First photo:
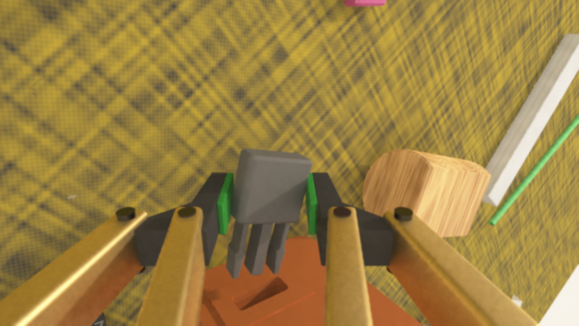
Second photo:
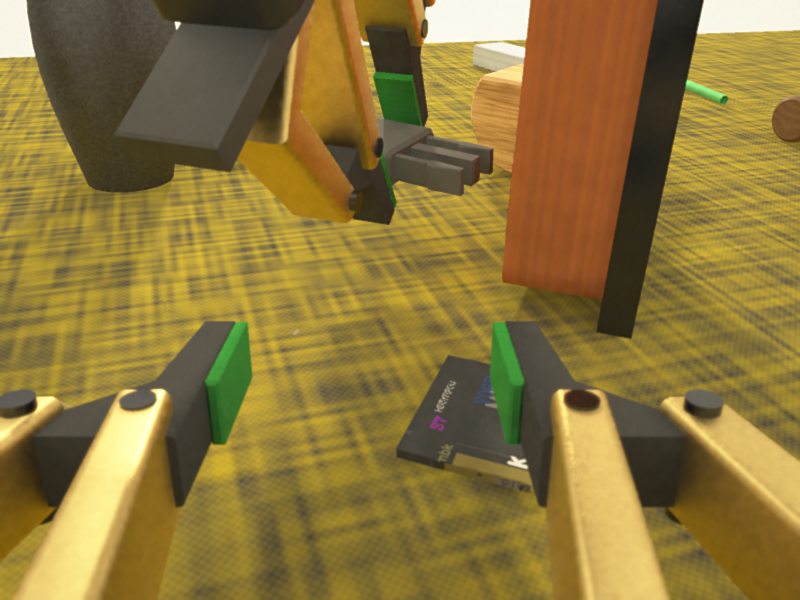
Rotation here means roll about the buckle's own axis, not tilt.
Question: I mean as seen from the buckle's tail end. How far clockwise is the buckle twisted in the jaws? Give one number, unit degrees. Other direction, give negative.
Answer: -29.5

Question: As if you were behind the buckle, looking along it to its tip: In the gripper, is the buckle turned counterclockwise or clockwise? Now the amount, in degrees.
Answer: Counterclockwise, 29.5°
